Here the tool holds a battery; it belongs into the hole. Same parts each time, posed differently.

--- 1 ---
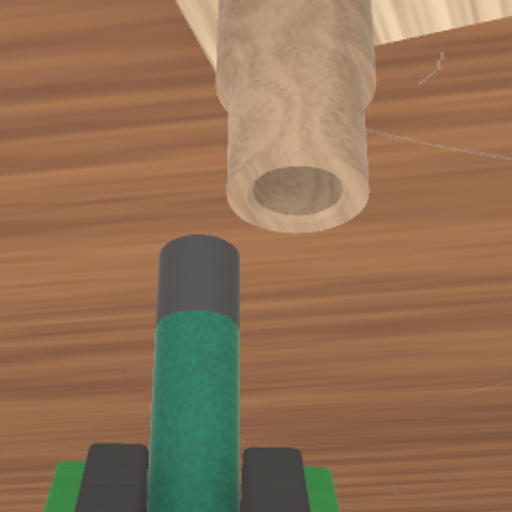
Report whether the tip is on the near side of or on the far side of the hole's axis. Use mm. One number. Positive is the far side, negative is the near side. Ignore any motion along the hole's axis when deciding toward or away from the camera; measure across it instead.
-1.9
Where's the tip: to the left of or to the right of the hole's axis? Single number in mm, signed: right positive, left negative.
-13.1
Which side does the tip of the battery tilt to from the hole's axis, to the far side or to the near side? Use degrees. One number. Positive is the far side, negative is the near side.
3
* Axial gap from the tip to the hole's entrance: 10.8 mm

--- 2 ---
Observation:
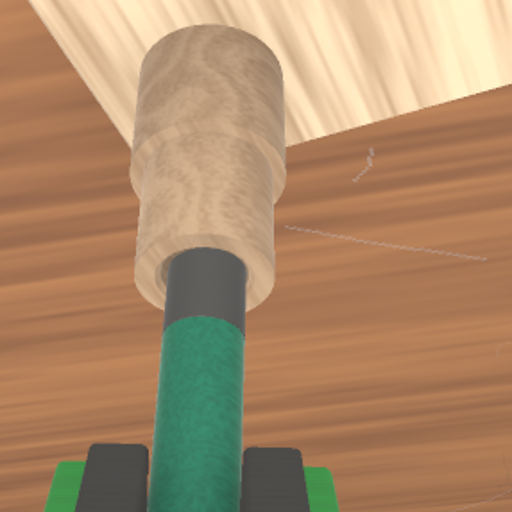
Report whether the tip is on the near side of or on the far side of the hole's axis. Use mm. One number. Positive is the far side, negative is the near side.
-5.9
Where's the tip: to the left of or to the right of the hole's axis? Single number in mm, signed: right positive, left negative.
0.3
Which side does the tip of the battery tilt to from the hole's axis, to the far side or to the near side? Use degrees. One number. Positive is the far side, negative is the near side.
0
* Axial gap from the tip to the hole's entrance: 3.1 mm

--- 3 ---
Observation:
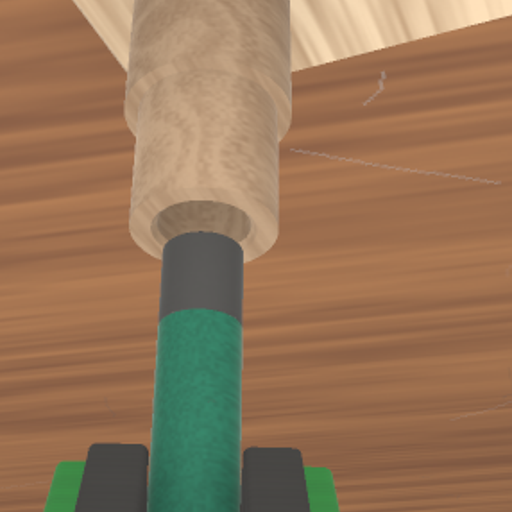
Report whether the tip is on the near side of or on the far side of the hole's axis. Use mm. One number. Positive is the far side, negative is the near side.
0.0
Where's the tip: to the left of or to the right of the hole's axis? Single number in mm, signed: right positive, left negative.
0.0
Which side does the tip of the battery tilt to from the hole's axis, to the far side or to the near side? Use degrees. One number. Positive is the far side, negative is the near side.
0
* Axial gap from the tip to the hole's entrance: 3.2 mm

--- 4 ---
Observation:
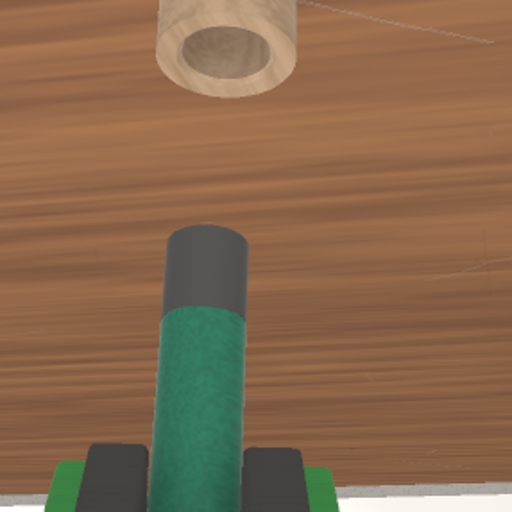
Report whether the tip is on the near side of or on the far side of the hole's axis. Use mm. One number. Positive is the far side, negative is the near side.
0.5
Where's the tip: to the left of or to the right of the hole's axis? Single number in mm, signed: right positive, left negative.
-1.5
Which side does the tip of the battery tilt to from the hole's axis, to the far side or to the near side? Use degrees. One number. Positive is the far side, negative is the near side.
2
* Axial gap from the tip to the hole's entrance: 28.6 mm
